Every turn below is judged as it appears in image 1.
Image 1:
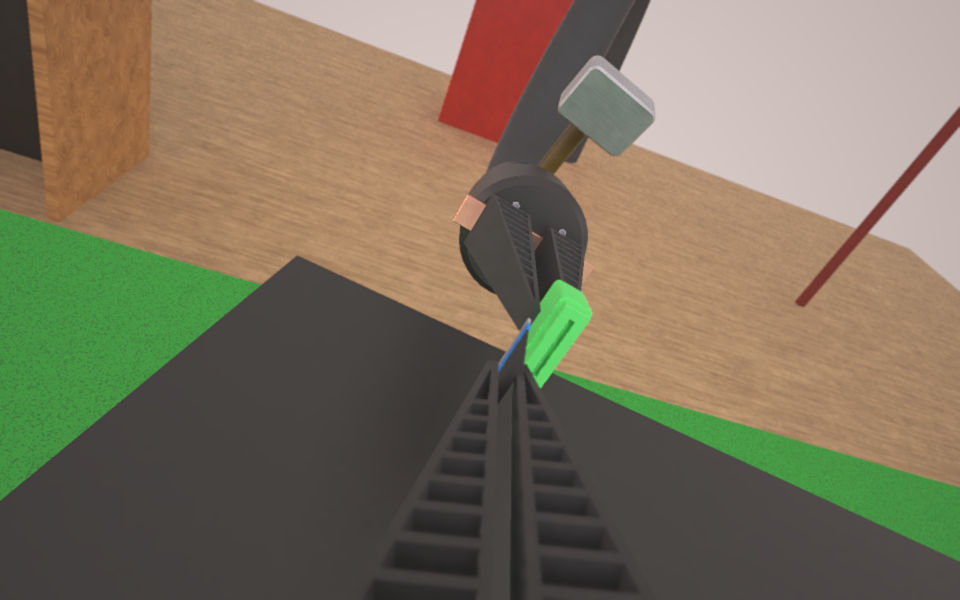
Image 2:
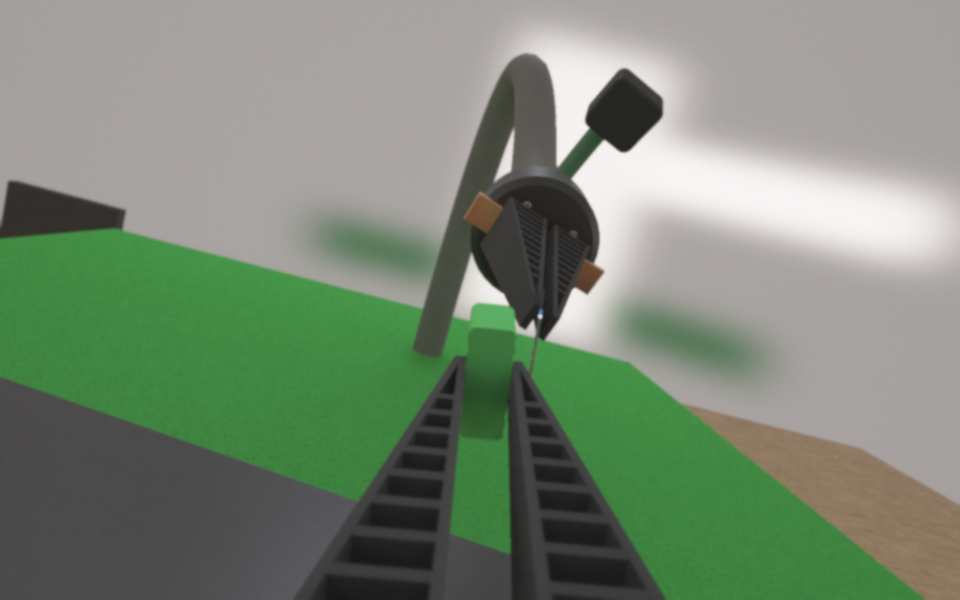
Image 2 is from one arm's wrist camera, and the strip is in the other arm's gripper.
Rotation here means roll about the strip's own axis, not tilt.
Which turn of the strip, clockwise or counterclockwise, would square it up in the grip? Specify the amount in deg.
Counterclockwise, 24°
